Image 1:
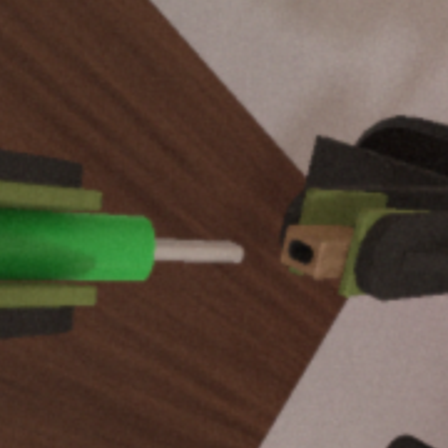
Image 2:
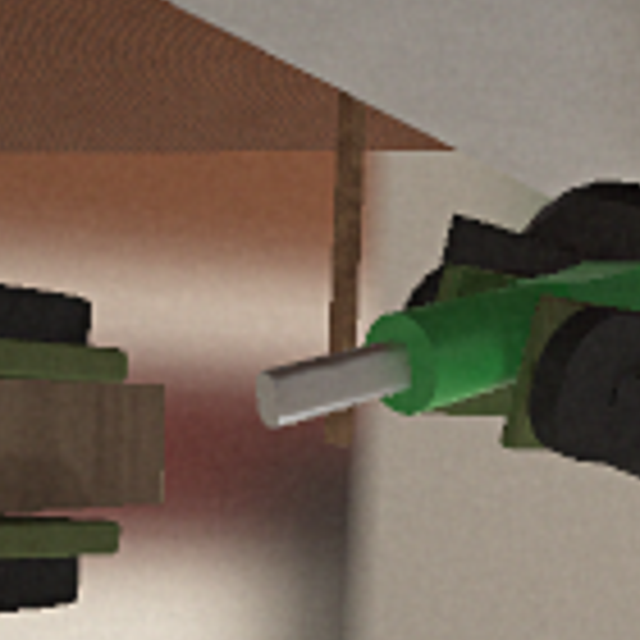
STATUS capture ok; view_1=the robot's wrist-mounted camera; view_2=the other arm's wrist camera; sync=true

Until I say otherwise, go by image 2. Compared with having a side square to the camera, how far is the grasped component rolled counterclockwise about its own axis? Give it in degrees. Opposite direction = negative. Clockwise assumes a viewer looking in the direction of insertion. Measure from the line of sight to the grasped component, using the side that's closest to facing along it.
13
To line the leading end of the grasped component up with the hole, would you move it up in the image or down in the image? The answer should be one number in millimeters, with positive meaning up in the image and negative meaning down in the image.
-3.2
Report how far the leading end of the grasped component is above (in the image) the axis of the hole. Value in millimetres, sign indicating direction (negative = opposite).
3.2
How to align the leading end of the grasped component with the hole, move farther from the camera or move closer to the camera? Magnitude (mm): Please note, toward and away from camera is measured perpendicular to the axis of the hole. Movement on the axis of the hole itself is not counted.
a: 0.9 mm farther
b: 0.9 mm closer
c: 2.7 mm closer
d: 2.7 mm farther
a
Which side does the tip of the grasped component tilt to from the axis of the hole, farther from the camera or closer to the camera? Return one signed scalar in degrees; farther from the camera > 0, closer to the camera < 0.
1
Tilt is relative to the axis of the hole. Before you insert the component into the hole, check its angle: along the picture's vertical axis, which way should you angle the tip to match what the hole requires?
Up
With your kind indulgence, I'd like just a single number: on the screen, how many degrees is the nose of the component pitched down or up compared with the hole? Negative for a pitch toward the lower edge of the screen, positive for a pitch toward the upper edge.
-13°
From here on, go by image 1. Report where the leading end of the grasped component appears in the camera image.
[236, 252]
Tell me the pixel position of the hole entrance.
[300, 251]
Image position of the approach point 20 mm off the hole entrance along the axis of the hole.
[191, 255]
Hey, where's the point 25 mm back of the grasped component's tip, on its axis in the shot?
[44, 245]
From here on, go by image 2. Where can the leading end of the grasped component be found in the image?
[267, 399]
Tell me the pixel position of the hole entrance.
[141, 443]
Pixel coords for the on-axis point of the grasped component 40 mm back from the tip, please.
[594, 312]
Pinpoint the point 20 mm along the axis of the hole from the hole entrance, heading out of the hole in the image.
[363, 440]
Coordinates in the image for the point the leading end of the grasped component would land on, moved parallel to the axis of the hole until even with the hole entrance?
[149, 397]
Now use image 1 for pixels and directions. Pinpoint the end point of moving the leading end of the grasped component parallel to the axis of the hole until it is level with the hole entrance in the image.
[284, 250]
